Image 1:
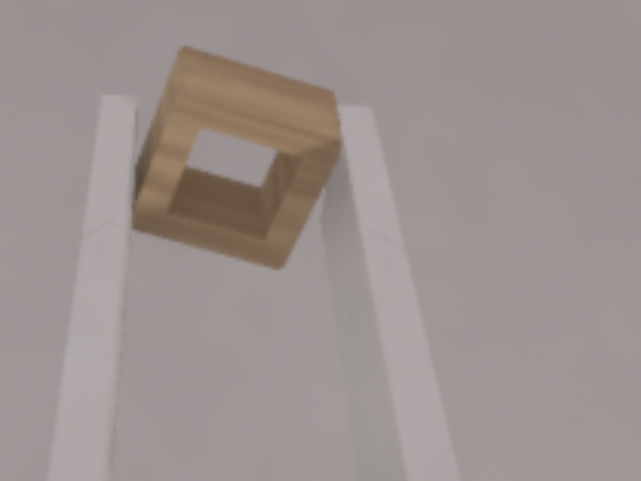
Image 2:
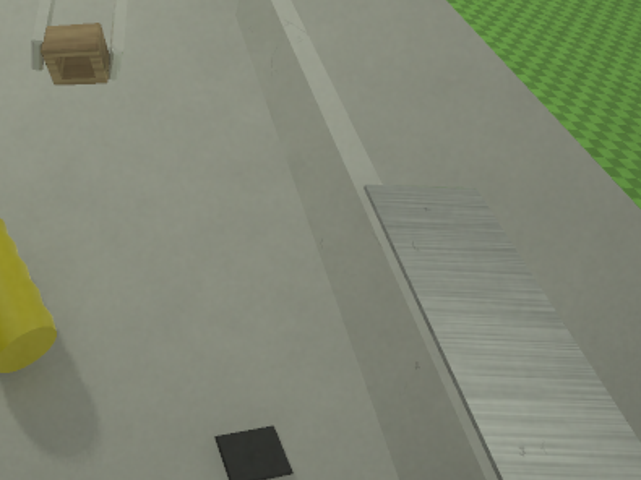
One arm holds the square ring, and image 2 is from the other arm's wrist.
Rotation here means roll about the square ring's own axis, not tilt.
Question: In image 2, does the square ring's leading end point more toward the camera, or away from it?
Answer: Toward
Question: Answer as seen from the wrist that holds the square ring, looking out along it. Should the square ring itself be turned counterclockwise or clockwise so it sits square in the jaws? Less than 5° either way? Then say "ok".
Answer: Counterclockwise
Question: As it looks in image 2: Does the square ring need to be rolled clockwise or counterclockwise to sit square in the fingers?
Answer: Clockwise
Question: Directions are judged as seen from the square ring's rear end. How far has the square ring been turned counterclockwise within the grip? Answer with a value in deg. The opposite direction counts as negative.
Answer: -16.1
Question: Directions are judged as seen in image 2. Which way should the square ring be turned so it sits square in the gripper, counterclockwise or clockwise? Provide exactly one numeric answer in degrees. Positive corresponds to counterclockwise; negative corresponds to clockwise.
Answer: -16.1
